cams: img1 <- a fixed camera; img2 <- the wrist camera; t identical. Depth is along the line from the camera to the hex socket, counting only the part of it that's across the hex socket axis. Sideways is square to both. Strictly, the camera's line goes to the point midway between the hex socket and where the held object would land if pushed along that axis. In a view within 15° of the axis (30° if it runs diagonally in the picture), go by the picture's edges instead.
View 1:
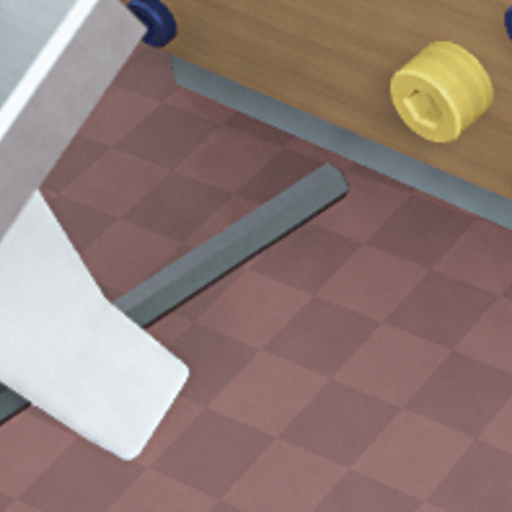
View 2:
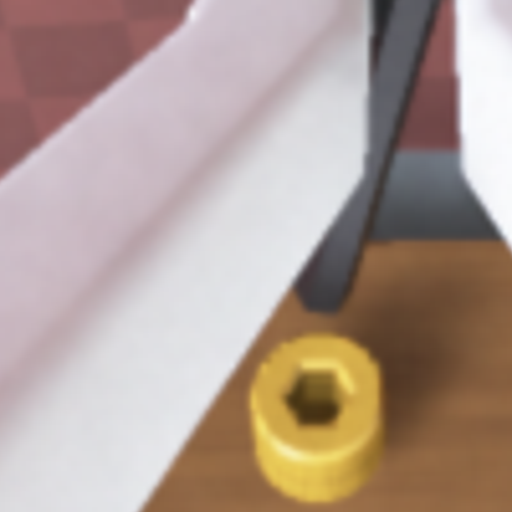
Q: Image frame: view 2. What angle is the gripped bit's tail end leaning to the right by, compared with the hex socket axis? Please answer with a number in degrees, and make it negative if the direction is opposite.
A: 11
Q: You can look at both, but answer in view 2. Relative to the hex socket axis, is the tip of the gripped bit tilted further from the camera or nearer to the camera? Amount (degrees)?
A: 0°
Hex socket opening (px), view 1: (423, 108)
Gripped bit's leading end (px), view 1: (338, 178)
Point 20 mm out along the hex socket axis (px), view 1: (300, 216)
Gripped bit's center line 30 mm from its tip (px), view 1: (96, 337)
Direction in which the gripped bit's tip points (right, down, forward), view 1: [0.68, -0.46, 0.57]
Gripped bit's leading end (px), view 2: (321, 290)
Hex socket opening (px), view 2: (318, 393)
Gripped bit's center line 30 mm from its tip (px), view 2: (402, 15)
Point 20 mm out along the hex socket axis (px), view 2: (310, 238)
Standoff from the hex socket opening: 13.4 mm
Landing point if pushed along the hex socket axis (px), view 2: (326, 392)
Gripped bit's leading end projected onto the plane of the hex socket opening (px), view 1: (419, 107)
